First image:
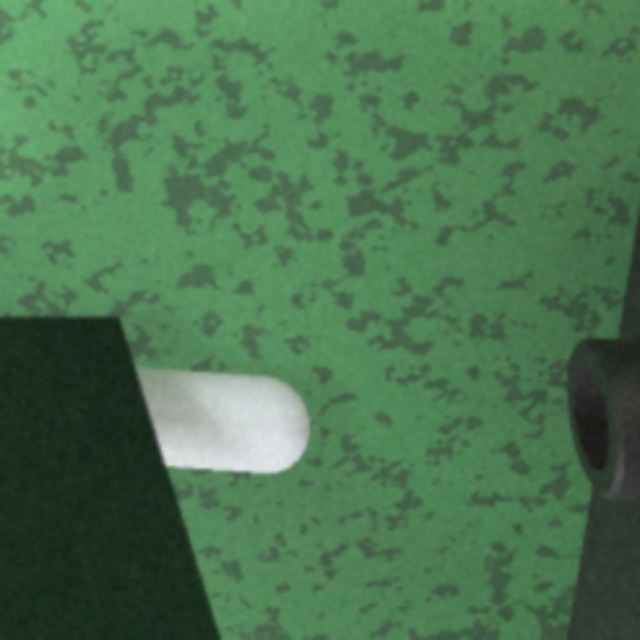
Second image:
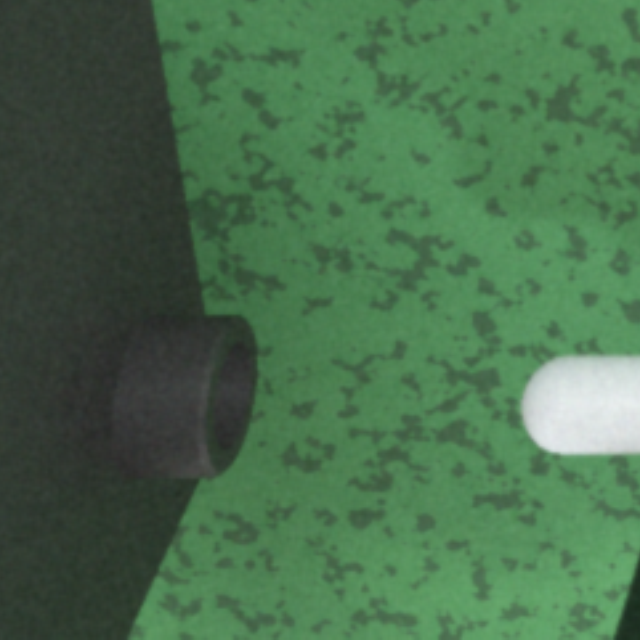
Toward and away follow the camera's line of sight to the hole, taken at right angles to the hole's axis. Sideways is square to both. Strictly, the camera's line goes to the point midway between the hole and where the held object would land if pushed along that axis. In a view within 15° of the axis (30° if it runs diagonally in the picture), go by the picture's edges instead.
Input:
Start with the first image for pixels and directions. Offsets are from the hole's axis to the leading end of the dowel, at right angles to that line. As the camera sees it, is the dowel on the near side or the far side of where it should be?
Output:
the near side
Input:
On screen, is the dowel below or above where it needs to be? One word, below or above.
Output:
below
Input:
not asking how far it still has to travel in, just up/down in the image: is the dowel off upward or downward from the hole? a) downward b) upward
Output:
a
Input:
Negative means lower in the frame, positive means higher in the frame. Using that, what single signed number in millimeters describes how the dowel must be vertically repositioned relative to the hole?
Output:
+0.7 mm
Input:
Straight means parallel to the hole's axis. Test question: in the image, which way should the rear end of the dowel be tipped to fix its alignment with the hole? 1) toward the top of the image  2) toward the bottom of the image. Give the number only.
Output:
2
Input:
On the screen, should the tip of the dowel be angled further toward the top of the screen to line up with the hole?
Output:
Yes
